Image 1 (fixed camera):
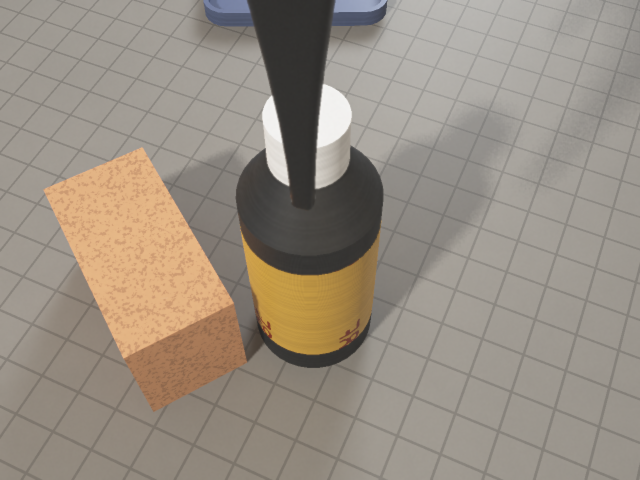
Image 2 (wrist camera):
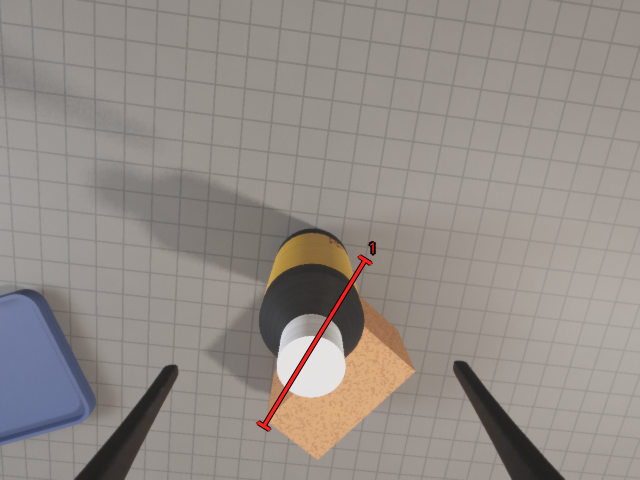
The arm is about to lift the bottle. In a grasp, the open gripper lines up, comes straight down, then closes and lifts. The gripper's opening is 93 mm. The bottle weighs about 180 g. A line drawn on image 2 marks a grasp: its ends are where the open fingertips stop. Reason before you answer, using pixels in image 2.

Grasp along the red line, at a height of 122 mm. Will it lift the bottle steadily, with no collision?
Open fingertips: (263, 426) and (365, 260)
Way in: clear.
The fingers overlap it by 16 mm from their tips.
Width at the pads: 27 mm
Once gripped, the pads press on it head-on.
Weight: about 180 g
Center of mass: (312, 293), 1 mm horizontally from the middle of where it's gripped
The pads can hold that.
Answer: Yes.
